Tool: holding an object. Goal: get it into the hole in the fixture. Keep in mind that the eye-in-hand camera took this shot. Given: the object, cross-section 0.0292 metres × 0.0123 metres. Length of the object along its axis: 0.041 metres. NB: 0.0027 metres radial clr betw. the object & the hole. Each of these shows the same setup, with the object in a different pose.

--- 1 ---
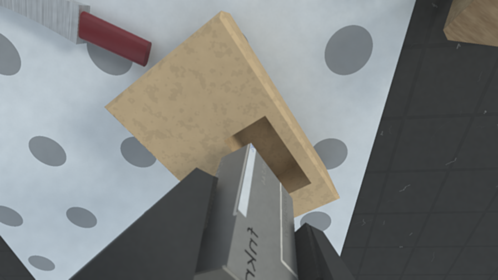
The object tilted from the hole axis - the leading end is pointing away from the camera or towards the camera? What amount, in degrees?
towards, 4°
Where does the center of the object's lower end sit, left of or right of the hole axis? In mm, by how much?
left, 4.4 mm
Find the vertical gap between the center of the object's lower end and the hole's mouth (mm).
5.2 mm

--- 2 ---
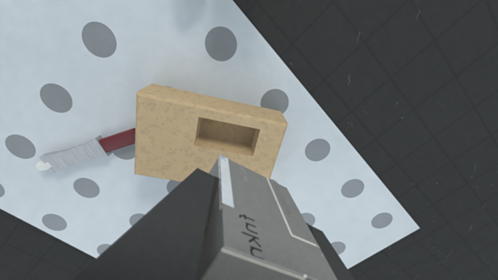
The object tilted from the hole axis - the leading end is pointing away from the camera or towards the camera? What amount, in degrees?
away, 5°
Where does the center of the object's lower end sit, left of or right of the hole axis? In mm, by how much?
right, 9.5 mm
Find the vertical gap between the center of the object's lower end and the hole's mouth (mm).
47.1 mm

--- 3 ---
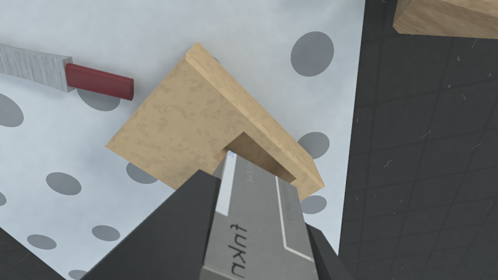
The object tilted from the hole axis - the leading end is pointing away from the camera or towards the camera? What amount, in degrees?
away, 5°
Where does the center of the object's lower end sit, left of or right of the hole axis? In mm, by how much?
left, 1.2 mm
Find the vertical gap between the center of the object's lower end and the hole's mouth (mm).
12.8 mm
